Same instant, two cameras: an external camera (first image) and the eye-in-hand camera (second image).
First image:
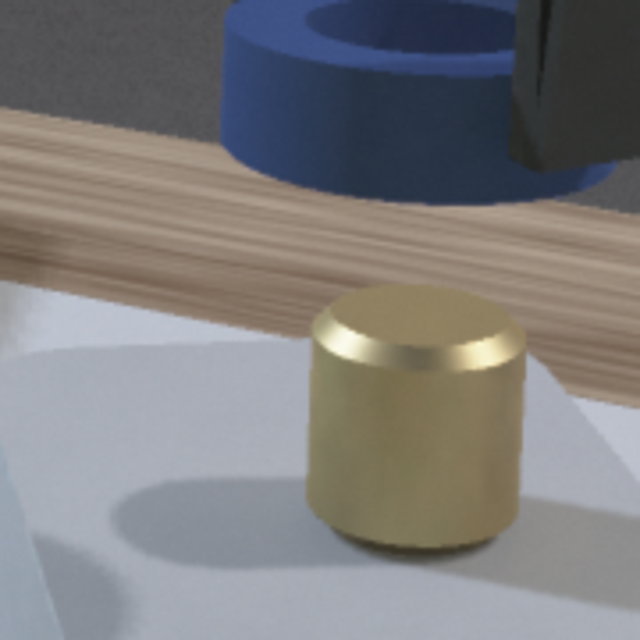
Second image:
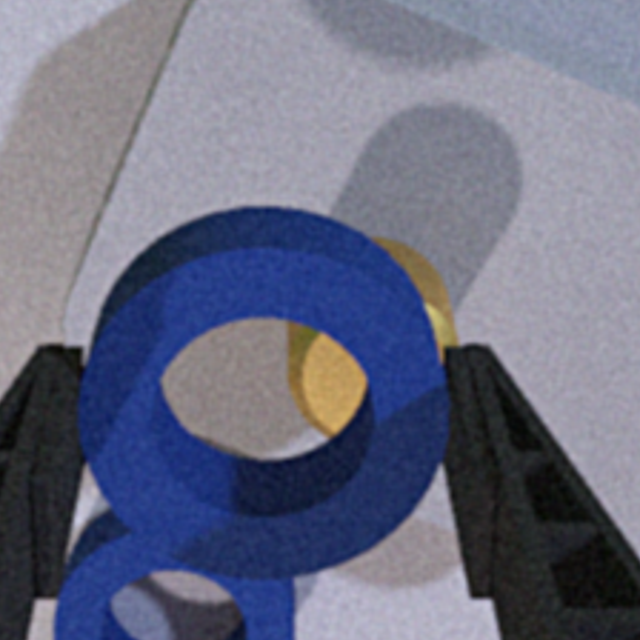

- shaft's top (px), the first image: (419, 314)
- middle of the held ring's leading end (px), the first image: (417, 148)
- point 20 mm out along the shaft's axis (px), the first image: (427, 134)
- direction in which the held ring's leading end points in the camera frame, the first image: [-0.03, 0.99, 0.17]
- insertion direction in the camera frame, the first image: [-0.02, 0.98, 0.19]
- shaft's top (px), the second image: (376, 377)
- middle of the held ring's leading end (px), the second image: (263, 367)
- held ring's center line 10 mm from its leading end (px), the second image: (263, 408)
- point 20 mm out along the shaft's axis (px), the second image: (384, 450)
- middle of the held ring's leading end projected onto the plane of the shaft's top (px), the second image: (266, 286)
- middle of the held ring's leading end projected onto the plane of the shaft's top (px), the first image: (407, 378)
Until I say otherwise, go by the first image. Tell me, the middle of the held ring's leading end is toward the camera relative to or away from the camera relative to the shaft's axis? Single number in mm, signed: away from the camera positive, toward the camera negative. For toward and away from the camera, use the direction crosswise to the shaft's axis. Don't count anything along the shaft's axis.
-18.8
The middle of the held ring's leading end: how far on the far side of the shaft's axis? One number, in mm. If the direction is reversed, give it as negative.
-18.8
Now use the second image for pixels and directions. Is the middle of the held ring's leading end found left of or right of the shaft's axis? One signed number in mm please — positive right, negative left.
-13.4
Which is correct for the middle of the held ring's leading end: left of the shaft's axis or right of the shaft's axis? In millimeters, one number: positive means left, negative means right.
13.4
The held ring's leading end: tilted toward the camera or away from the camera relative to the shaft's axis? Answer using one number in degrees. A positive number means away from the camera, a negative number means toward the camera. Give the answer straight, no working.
-1
